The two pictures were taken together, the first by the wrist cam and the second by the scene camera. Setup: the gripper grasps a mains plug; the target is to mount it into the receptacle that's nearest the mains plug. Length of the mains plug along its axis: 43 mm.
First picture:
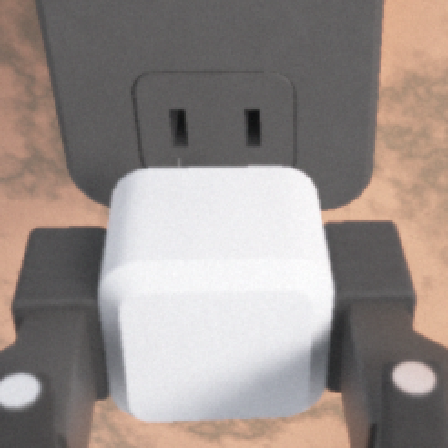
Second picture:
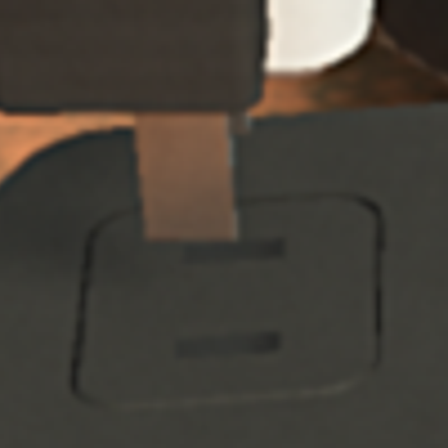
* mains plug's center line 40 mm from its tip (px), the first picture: (217, 341)
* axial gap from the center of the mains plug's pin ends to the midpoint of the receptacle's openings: 10.5 mm
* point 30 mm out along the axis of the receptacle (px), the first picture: (199, 241)
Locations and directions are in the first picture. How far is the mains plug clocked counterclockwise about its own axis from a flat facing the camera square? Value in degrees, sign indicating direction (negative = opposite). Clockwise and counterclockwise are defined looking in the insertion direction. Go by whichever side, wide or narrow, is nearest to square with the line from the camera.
0.0
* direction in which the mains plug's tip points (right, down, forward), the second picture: [-0.07, 0.79, 0.60]
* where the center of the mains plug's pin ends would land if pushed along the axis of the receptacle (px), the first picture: (219, 133)
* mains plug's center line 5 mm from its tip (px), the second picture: (194, 129)
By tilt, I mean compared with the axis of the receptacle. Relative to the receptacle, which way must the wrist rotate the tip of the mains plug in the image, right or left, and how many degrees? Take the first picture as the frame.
Right, 4.8 degrees
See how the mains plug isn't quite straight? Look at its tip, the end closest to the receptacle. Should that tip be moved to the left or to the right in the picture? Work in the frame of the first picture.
Right
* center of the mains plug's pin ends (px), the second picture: (199, 183)
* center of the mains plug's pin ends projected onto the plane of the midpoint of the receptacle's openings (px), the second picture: (215, 302)
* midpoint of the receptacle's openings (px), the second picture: (230, 297)
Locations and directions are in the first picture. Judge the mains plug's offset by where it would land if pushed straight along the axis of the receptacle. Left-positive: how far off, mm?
-0.7 mm
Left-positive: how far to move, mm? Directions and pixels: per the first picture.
0.7 mm
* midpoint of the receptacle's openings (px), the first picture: (215, 128)
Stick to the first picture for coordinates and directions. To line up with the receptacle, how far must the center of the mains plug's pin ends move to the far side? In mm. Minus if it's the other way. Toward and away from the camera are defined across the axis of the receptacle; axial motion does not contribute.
-1.0
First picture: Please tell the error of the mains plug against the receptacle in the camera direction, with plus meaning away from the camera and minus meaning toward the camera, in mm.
+1.0 mm
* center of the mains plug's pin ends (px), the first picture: (214, 169)
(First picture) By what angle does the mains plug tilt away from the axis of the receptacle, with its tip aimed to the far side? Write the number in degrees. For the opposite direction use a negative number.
+3.3
